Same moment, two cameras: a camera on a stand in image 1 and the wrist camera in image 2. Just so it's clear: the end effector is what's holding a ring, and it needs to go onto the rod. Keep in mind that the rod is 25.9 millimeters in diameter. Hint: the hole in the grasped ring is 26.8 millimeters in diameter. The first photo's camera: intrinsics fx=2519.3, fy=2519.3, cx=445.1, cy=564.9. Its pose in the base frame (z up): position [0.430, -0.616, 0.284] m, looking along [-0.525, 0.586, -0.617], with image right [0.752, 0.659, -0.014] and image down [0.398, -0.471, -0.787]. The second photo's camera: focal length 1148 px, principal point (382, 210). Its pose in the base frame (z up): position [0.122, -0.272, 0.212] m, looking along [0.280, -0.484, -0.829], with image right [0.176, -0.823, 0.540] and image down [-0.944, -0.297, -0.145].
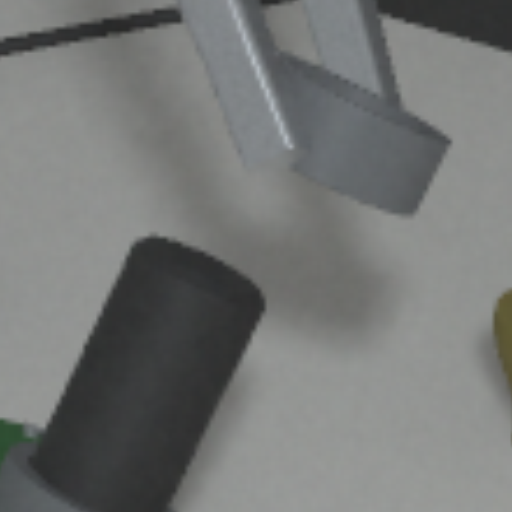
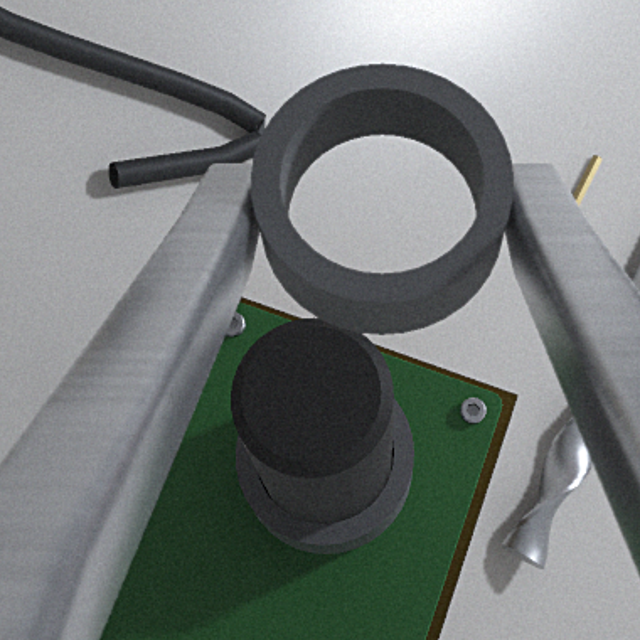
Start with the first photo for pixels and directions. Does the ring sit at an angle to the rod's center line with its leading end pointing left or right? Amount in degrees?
0 degrees
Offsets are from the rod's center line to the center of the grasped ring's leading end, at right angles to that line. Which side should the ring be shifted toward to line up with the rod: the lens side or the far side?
the far side
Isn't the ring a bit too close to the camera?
Yes
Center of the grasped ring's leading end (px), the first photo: (322, 169)
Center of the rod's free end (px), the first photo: (205, 264)
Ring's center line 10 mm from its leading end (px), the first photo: (348, 115)
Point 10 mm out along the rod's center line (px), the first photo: (229, 214)
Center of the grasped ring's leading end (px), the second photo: (382, 218)
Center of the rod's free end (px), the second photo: (311, 392)
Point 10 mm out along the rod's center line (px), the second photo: (307, 375)
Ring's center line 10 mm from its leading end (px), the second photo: (382, 189)
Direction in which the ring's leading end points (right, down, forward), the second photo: [0.00, 0.40, 0.92]
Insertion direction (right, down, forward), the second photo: [0.00, 0.40, 0.92]
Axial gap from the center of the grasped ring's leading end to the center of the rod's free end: 26.6 mm
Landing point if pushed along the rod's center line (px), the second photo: (382, 282)
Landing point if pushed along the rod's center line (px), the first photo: (253, 310)
